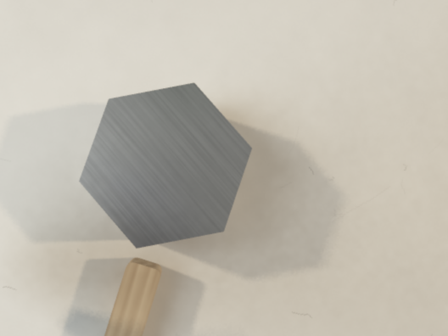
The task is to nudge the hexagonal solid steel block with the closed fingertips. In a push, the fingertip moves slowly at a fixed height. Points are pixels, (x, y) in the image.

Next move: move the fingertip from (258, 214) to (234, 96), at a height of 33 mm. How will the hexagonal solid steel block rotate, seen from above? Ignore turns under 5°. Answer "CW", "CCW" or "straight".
CCW

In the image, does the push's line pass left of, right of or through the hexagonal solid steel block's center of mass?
Right of it

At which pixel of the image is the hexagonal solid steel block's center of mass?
(166, 169)
